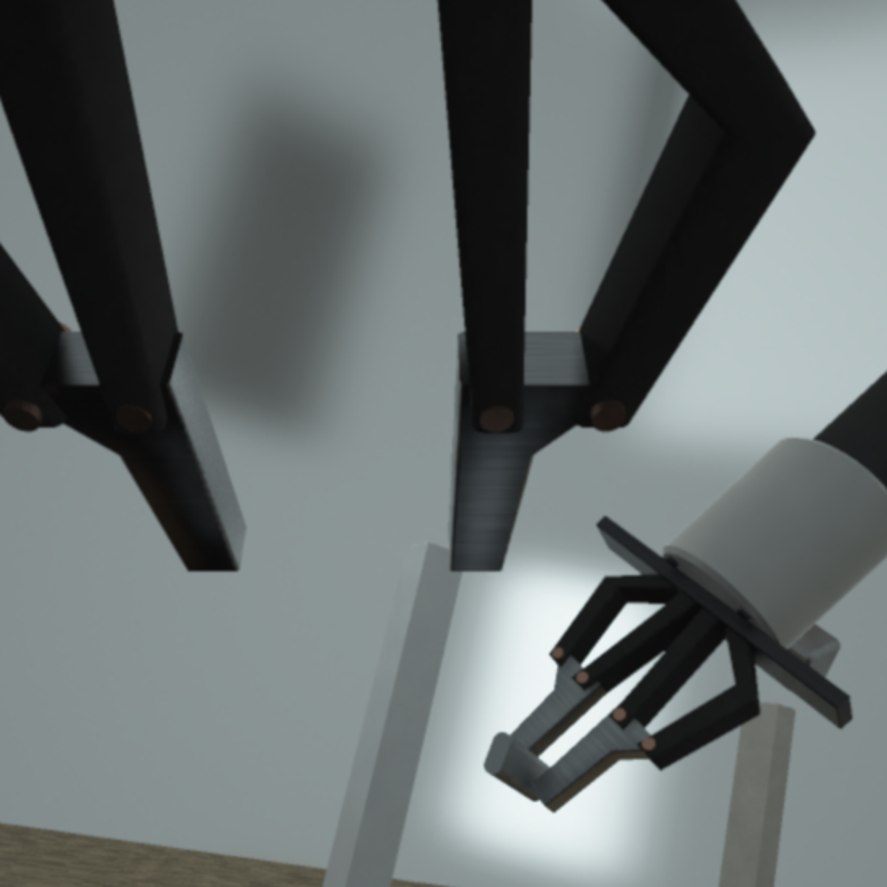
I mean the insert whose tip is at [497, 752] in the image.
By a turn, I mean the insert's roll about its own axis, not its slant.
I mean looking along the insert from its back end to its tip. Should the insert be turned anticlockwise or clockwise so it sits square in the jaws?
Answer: anticlockwise
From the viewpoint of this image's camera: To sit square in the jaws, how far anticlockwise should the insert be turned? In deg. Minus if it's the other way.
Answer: -29.2
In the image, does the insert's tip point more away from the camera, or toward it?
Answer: toward
